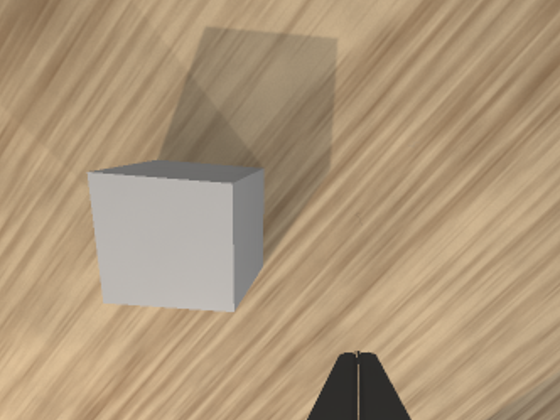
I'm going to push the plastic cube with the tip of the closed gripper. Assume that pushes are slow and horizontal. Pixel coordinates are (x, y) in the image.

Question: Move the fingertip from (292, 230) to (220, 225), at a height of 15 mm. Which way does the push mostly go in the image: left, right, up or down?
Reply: left

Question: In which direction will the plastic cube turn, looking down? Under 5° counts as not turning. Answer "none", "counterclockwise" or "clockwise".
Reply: none
